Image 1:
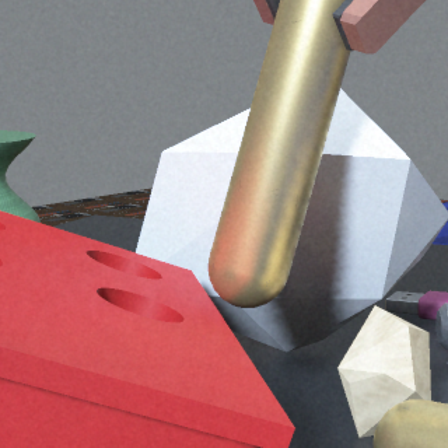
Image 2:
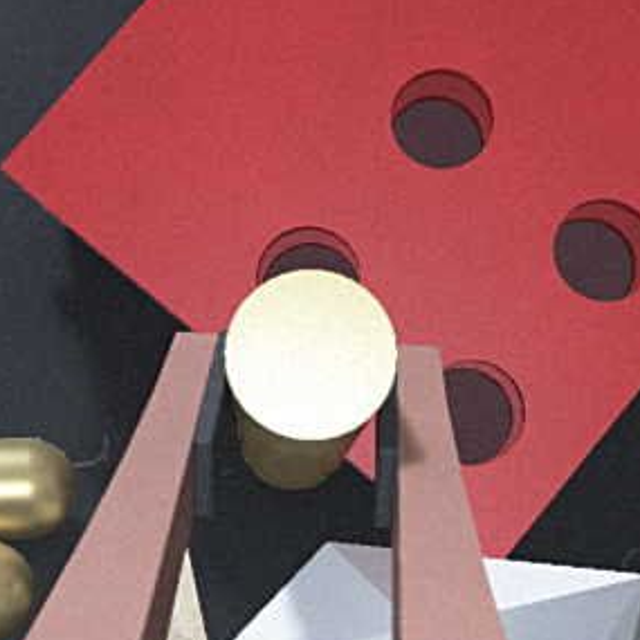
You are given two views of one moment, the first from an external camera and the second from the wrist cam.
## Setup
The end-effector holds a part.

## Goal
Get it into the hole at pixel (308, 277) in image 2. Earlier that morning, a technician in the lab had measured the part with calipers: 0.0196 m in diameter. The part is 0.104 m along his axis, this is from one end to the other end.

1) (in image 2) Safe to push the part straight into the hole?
Not yet. Tilt the part's back end 3 deg left and 4 deg toward the bottom of the picture, pivoting on its tip. Move the part 2.6 mm right and 30.9 mm toward the top of the picture. Then push it straight in.

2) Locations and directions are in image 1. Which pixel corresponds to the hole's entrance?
[140, 304]

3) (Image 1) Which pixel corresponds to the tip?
[238, 305]

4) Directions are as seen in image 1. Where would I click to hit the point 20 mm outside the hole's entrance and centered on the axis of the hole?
[173, 218]

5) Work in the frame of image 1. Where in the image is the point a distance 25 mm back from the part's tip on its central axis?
[266, 204]

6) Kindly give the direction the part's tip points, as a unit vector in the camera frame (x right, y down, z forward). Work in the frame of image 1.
[-0.27, 0.96, -0.02]

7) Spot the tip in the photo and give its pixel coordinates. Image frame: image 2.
[293, 440]

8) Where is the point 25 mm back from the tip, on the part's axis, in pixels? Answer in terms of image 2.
[296, 425]

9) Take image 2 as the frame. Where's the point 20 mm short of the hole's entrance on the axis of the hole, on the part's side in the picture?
[305, 262]

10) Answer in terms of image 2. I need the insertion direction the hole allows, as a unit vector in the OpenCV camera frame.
[-0.01, 0.12, 0.99]

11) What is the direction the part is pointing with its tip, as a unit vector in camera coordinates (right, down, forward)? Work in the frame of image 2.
[-0.06, 0.19, 0.98]

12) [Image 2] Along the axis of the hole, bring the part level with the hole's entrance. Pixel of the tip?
[294, 440]

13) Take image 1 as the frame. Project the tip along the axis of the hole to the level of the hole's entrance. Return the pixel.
[234, 316]

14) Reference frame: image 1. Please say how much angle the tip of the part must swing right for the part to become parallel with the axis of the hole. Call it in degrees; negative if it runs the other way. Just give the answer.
-5
